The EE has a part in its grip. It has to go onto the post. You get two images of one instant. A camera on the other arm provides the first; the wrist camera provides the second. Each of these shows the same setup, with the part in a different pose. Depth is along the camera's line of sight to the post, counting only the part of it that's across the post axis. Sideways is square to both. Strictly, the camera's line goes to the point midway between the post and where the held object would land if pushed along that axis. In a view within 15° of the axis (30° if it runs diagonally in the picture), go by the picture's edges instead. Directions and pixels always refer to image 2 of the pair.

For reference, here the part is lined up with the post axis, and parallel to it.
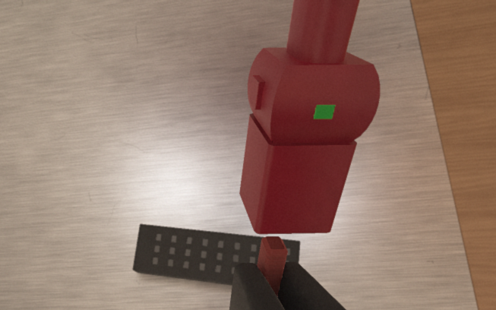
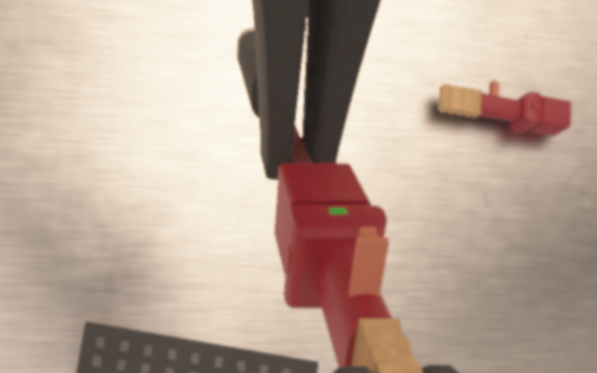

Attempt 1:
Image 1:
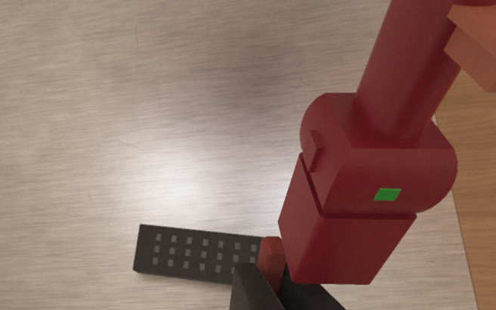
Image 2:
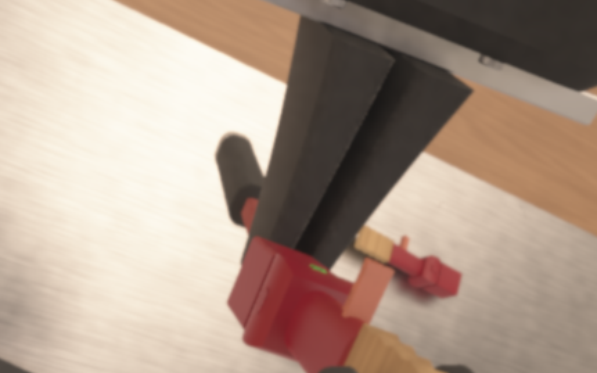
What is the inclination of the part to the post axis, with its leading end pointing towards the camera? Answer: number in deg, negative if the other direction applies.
-10

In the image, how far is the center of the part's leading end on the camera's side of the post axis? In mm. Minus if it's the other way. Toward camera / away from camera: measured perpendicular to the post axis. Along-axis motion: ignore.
9.8

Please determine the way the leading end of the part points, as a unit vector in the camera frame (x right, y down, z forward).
[-0.15, -0.31, 0.94]

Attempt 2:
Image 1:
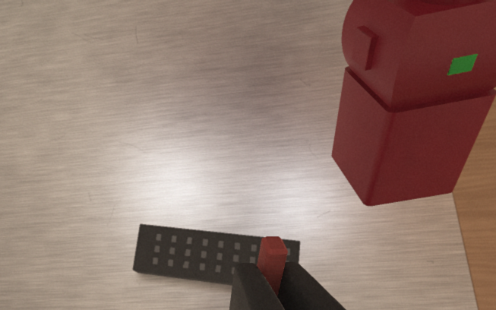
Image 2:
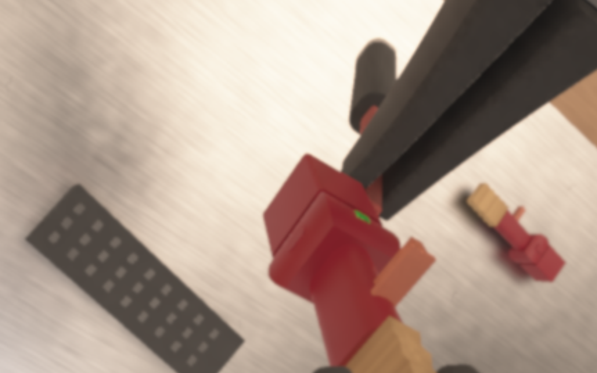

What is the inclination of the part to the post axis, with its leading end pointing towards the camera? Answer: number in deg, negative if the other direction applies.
-3

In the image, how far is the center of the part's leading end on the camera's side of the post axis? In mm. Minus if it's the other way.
12.1

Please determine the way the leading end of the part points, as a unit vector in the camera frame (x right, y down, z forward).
[-0.03, -0.57, 0.82]
